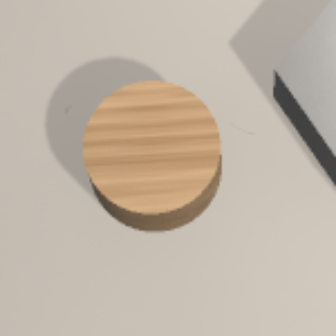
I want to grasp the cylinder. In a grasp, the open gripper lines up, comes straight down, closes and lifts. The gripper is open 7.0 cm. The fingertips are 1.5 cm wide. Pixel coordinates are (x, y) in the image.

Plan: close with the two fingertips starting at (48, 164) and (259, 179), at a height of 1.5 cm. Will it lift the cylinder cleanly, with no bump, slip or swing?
Yes
